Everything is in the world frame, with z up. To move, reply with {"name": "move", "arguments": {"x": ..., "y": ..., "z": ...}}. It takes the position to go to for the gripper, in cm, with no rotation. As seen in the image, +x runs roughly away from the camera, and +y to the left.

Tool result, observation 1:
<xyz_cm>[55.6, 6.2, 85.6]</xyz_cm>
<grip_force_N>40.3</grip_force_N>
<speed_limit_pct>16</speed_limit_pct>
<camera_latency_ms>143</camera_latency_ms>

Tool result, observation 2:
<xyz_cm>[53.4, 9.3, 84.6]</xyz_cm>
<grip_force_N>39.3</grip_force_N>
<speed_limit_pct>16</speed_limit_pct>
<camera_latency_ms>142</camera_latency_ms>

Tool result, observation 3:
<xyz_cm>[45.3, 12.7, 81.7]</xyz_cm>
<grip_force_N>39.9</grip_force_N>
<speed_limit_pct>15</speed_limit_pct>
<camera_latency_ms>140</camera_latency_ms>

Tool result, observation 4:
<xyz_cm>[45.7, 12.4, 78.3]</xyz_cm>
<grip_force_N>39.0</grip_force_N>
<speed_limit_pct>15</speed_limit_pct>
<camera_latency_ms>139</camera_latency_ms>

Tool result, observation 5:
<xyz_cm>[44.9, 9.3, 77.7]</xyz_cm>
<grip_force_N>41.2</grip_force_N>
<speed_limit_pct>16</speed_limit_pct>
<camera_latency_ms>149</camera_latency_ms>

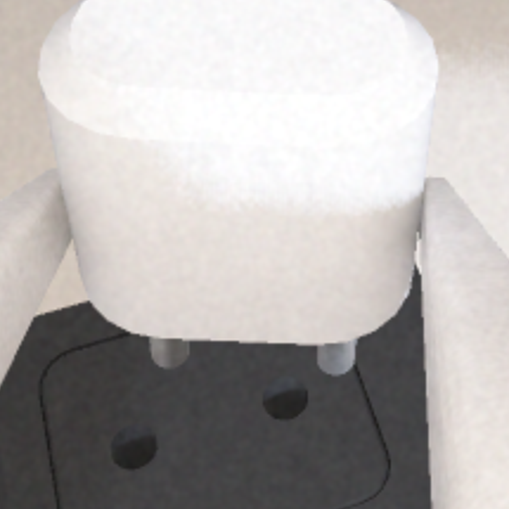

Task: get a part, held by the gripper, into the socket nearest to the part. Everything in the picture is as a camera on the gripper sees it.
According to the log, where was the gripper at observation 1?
[55.6, 6.2, 85.6]
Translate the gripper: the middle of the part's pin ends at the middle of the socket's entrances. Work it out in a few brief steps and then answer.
Now at [44.9, 9.3, 77.7]
Move by [-0.1, 0.6, -1.3]
x: 44.9 - 0.1 = 44.8
y: 9.3 + 0.6 = 9.9
z: 77.7 - 1.3 = 76.4
=> {"name": "move", "arguments": {"x": 44.8, "y": 9.9, "z": 76.4}}
